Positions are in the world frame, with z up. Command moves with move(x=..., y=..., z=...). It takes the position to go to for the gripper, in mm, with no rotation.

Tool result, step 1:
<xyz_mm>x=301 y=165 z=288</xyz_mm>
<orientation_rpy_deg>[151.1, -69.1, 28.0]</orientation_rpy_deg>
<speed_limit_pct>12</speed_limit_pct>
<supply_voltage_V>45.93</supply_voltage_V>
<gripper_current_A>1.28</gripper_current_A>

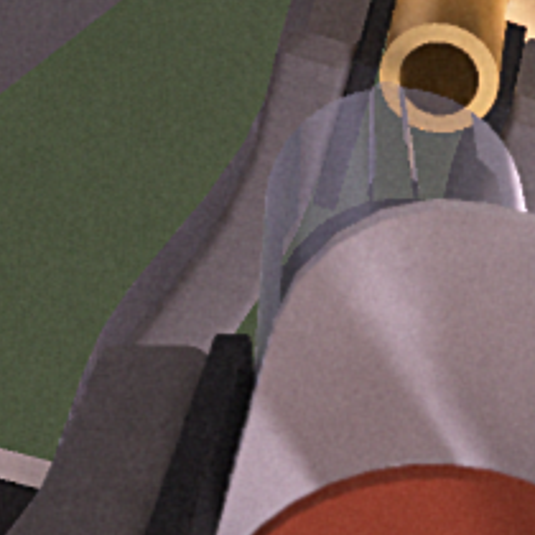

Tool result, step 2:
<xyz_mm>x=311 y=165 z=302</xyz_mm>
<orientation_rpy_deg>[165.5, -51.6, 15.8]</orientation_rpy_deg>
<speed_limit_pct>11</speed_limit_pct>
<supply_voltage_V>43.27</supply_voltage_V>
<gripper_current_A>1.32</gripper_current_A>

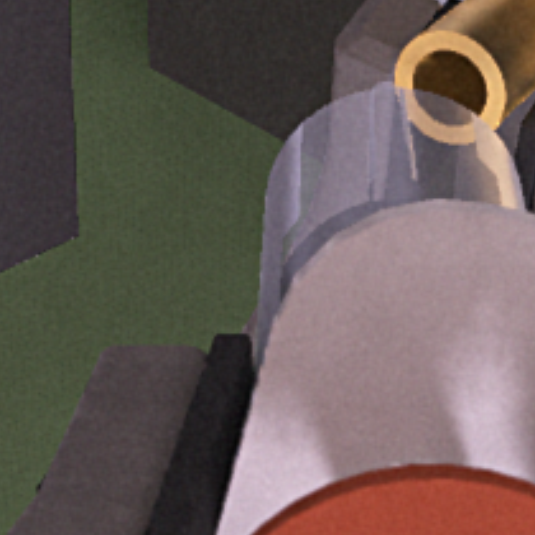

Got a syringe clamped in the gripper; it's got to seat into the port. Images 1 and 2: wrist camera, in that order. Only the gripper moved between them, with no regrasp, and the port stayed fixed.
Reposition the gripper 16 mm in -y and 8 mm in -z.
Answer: move(x=311, y=149, z=294)

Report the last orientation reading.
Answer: [165.5, -51.6, 15.8]
